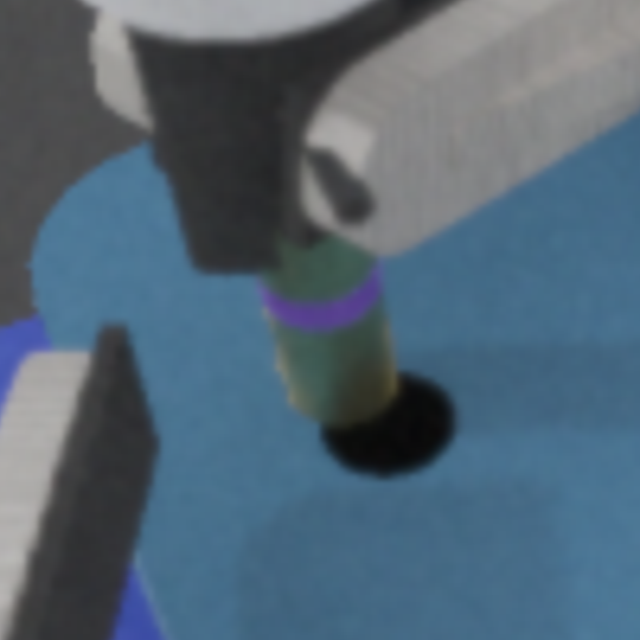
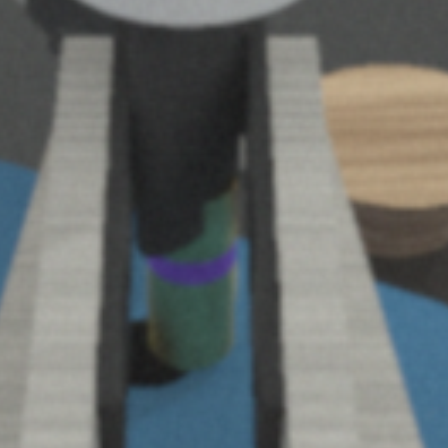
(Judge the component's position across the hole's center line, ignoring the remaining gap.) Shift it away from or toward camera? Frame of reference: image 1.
Toward
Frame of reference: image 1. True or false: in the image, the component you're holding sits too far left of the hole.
True
